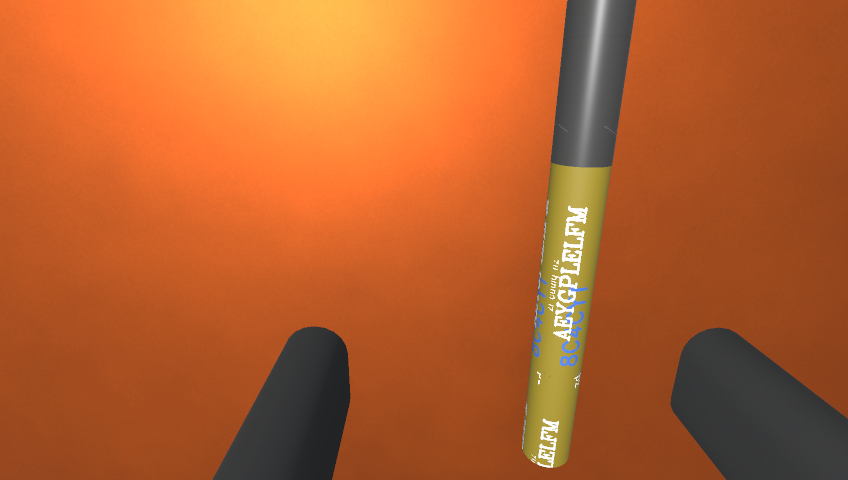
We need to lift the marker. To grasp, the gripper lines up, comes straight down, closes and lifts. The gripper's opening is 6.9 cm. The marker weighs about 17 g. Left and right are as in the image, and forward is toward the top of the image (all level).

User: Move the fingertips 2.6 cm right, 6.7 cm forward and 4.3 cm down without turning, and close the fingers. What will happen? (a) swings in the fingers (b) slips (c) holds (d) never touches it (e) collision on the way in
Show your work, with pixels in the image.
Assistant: Open fingertips: [464, 46] and [733, 48]
Their height above the table: 0.8 cm
Way in: clear.
The fingers overlap it by 0.8 cm from their tips.
Width at the pads: 1.5 cm
Once gripped, the pads press on it about 5° from head-on.
Weight: about 17 g
Center of mass: [568, 262], 6.0 cm horizontally from the middle of where it's gripped
The pads can hold that.
Answer: c

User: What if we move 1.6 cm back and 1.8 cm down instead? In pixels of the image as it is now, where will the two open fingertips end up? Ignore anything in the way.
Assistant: [363, 381] and [625, 382]
